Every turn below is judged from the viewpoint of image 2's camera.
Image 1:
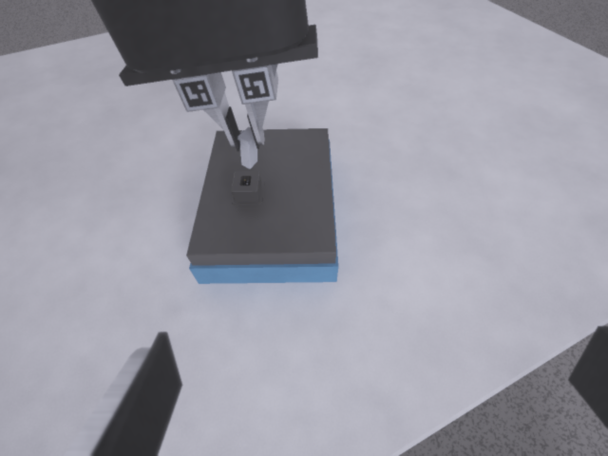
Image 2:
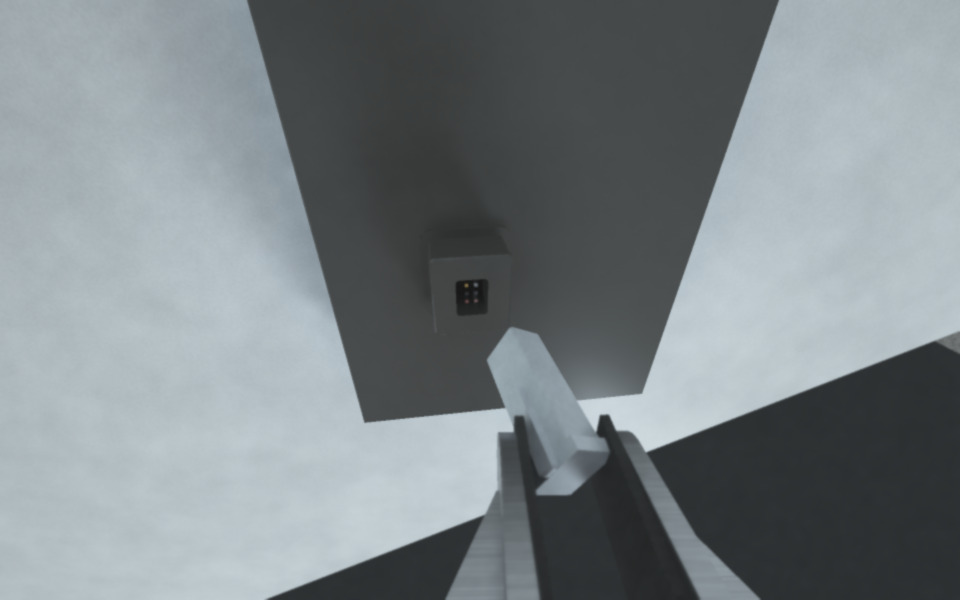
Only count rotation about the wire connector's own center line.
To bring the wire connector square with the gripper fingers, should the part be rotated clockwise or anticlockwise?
Anticlockwise

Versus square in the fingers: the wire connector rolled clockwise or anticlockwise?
Clockwise

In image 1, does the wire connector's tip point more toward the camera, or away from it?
Away
